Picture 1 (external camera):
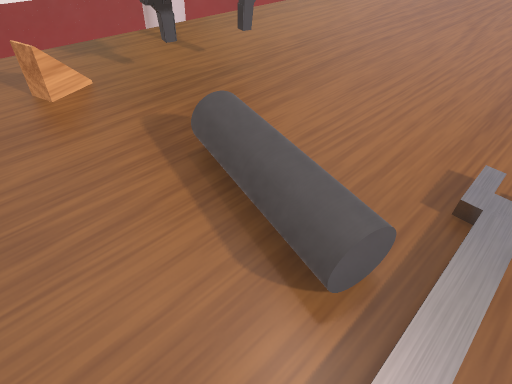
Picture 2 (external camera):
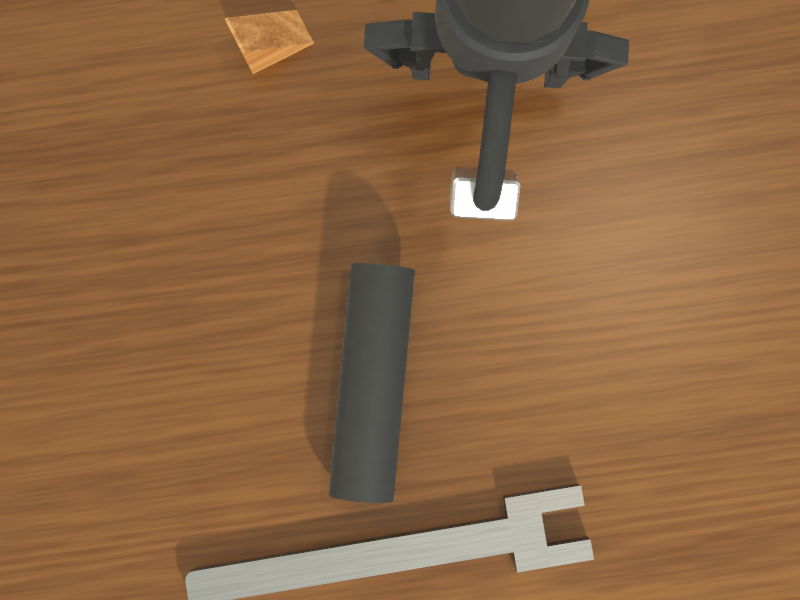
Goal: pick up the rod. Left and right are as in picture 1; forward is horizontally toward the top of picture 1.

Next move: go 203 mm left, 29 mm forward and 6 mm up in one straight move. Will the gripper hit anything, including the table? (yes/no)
no
